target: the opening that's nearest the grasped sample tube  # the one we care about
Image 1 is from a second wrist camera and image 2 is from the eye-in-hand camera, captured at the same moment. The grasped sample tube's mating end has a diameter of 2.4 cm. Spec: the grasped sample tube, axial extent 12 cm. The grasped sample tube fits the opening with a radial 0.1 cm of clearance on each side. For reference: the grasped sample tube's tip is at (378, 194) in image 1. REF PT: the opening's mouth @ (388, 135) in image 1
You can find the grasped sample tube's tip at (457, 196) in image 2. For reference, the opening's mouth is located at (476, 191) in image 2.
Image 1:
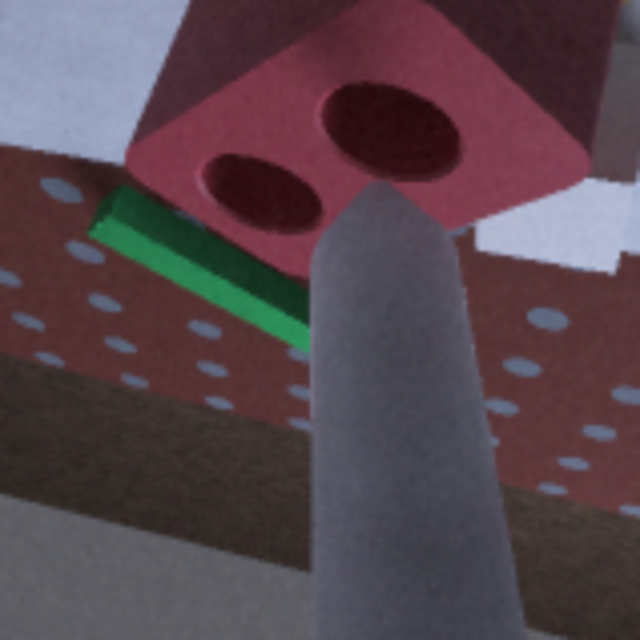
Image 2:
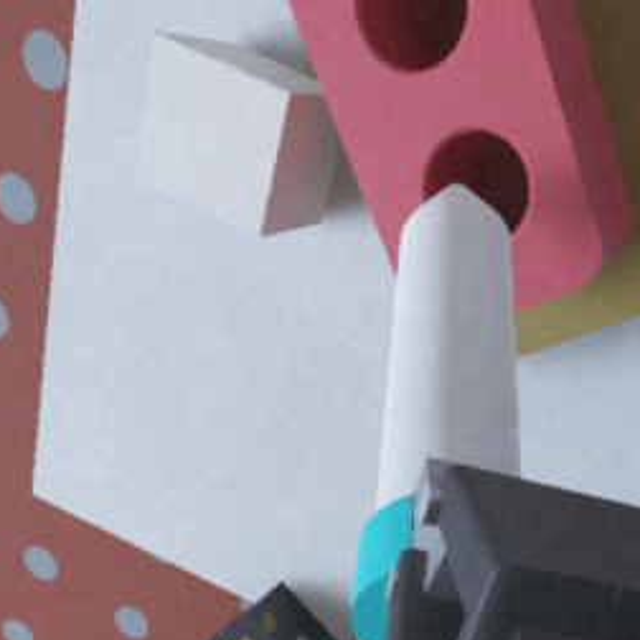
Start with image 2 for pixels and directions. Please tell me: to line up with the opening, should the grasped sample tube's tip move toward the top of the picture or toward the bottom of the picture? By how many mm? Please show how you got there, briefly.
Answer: Tip at (457, 196), opening at (476, 191)
Gap along the axis ≈ 12.0 mm
Pushed straight in, it lands at (471, 193)
Its miss has a component of 0.5 px toward the bottom of the picture
Scale that way ≈ 4.54 px/mm
Offset = 0.5 / 4.54 = 0.1 mm
=> Up, 0.1 mm
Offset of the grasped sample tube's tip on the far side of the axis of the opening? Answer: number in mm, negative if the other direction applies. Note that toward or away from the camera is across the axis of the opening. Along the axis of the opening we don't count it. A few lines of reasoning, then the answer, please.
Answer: Image 2: tip at (457, 196), opening at (476, 191)
Image 1: tip at (378, 194), opening at (388, 135)
Let g be the gap along the axis, d the offset away from image 2's camera, and s the offset downward in image 2
s ≈ 0.1 mm
In image 2 it looks 4.7 mm out along the axis: 0.27 g + 0.96 d = 4.7
In image 1 it looks 10.2 mm out along the axis: 0.81 g + 0.38 d - 0.44 s = 10.2
Solving: g = 11.9 mm, d = 1.5 mm
=> 1.5
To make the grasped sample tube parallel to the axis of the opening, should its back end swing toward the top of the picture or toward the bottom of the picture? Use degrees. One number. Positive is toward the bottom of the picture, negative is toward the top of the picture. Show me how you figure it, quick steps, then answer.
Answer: Tip at (457, 196)
50 mm back along its center line: (454, 331)
If it were straight, that would be at (379, 216)
The difference has a component of 130.4 px toward the bottom of the picture
At about 5.63 px/mm, that's 130.4 / 5.63 = 23.2 mm
Its back end leans asin(23.2 / 50) = 28° that way, so its tip points toward the top of the picture
=> -28
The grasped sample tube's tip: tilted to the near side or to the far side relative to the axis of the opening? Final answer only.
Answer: Far side
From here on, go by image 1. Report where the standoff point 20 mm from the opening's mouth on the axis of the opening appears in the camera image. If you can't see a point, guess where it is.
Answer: (361, 227)
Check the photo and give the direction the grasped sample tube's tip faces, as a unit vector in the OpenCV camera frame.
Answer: [-0.09, -0.67, 0.74]
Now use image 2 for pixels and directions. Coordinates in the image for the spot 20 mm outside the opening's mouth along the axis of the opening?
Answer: (453, 197)
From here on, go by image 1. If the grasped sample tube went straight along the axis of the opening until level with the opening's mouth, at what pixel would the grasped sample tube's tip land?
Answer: (394, 140)
